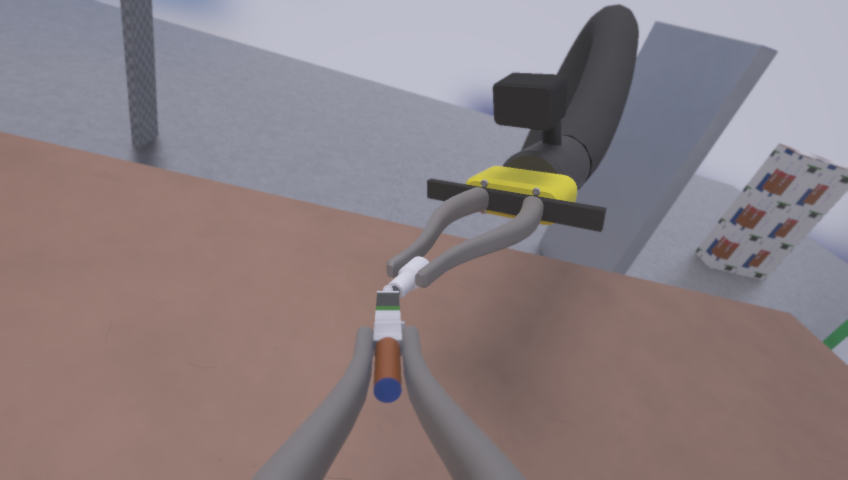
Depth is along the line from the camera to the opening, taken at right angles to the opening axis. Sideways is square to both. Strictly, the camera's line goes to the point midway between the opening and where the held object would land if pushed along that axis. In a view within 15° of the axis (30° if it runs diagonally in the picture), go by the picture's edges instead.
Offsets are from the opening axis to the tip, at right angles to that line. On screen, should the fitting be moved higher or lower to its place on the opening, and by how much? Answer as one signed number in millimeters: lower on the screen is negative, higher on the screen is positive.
-2.3 mm
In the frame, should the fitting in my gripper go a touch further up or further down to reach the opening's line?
down
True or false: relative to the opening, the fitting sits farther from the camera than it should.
True
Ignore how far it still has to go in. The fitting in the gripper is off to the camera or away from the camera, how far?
Away from the camera, 1.6 mm.
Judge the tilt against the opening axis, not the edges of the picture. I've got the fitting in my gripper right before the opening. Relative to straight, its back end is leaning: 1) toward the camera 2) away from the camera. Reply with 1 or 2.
1
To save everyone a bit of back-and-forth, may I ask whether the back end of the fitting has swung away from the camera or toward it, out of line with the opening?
Toward
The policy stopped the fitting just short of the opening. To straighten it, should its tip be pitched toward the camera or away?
Its tip should be pitched toward the camera.
